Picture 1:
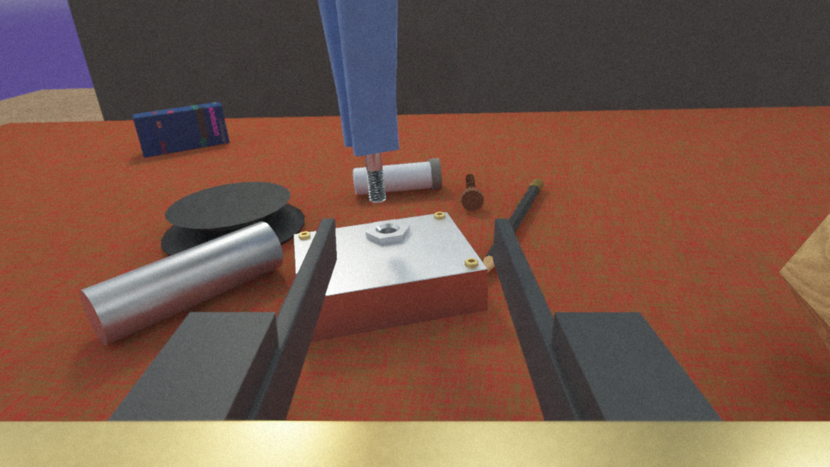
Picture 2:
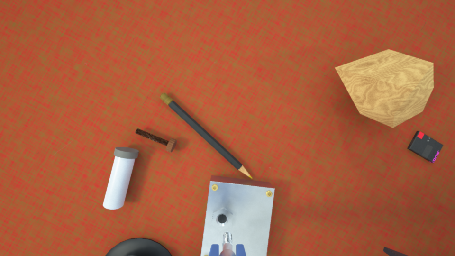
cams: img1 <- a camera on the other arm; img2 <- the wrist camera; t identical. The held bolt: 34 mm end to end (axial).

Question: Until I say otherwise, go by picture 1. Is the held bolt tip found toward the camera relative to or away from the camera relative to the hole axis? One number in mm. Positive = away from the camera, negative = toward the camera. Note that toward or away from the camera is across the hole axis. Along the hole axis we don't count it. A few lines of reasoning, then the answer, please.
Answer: Picture 1: tip at (377, 199), hole at (387, 228)
Picture 2: tip at (227, 235), hole at (222, 219)
Let g be the gap along the axis, d the offset away from picture 1's camera, and s the offset to the right in picture 1
s ≈ -3.4 mm
In picture 1 it looks 13.9 mm out along the axis: 0.91 g + 0.42 d = 13.9
In picture 2 it looks 4.4 mm across the axis (right is positive): -0.97 d + 0.26 s = 4.4
Solving: g = 17.8 mm, d = -5.4 mm
Answer: -5.4
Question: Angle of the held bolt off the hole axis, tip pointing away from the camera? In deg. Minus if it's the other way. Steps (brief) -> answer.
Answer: If it were straight, the held bolt would be seen about 68° from end-on
It's seen about 70° from end-on
Its back end leans 70 - 68 = 2° away from the camera, so its tip points toward the camera
Answer: -2
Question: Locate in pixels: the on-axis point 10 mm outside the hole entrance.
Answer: (385, 209)
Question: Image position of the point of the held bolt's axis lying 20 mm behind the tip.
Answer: (373, 159)
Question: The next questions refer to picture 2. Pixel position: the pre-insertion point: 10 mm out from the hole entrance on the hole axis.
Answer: (222, 225)
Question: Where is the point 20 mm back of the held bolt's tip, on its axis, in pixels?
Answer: (227, 251)
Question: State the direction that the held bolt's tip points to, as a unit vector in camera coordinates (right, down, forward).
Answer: [0.00, 0.00, 1.00]
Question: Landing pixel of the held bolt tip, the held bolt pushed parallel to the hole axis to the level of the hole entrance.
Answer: (226, 224)
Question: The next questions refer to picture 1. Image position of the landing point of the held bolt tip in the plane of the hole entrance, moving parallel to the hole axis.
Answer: (381, 233)
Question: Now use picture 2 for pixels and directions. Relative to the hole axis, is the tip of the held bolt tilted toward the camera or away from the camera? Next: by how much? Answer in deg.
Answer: 0°
